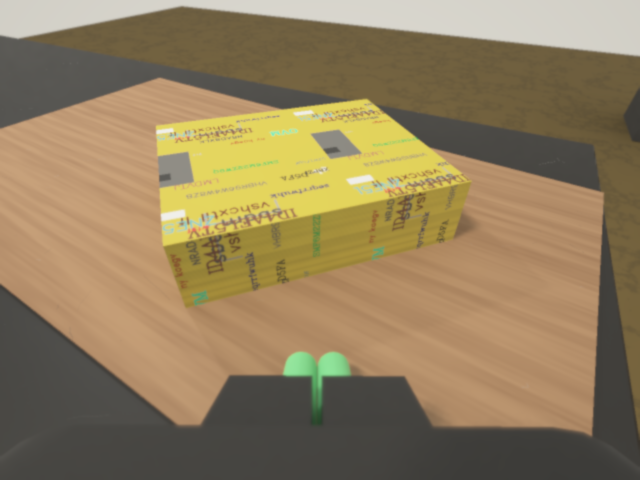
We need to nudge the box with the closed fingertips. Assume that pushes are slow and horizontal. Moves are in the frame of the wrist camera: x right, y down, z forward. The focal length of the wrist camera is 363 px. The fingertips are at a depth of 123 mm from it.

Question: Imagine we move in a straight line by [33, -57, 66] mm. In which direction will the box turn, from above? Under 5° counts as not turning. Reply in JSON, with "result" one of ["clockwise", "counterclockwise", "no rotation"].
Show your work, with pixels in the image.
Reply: The push goes from [317, 373] to [381, 217].
In the image, it goes mostly up.
The center of mass is at [297, 179]. Projected to the push's height, it's at [297, 195].
The push's line passes right of the center of mass.
Pushing up, right of the center of mass, turns it counterclockwise.
Answer: {"result": "counterclockwise"}

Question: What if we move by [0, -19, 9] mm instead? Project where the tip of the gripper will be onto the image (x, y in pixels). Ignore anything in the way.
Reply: [317, 312]

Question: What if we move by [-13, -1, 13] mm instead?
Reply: [282, 356]

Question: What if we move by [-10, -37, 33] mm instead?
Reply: [294, 257]

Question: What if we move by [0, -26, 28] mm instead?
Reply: [317, 285]

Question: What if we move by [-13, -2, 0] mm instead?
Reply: [277, 366]
